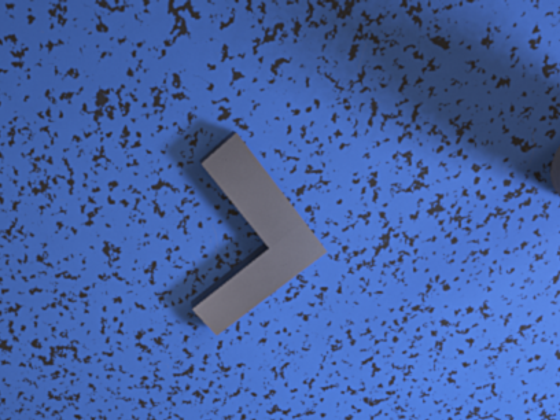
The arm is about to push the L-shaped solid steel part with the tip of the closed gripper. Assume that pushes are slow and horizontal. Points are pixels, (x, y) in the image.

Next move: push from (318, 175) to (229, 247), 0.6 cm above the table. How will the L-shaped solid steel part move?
It slides, and turns counterclockwise by about 35° (seen from above).
